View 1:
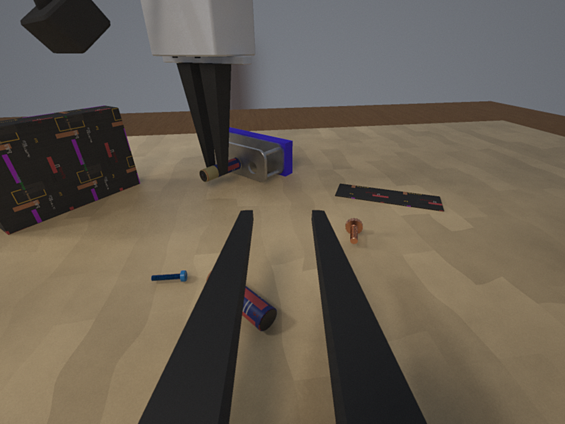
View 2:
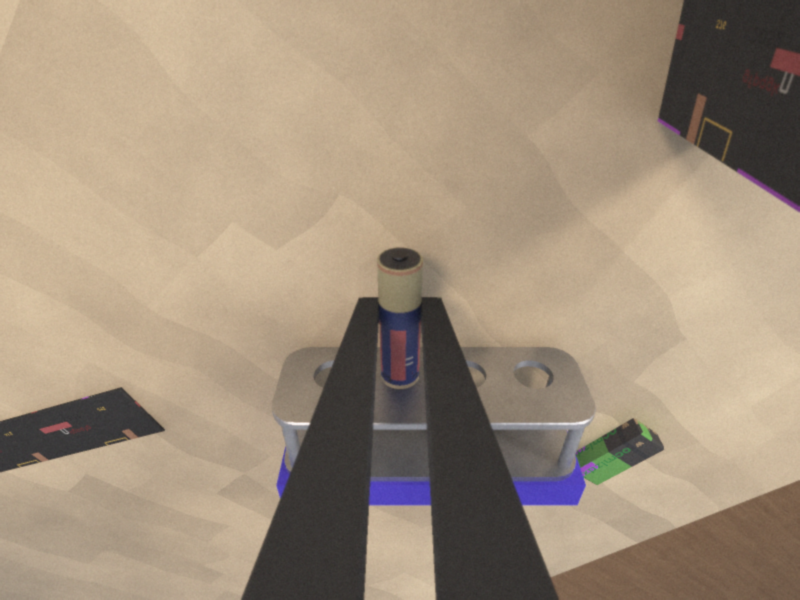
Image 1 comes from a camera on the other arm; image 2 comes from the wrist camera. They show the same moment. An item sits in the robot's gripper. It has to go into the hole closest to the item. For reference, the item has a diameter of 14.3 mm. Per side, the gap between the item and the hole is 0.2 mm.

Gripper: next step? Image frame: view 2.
It's lined up and straight, so push it straight in.
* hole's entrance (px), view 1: [237, 163]
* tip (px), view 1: [236, 163]
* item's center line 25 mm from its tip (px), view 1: [220, 169]
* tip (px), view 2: [400, 372]
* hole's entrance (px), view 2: [400, 374]
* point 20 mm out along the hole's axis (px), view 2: [400, 333]
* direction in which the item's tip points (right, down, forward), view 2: [0.00, 0.80, 0.60]
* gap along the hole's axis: 1.0 mm
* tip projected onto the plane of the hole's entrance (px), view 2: [400, 374]
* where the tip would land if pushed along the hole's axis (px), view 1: [237, 163]
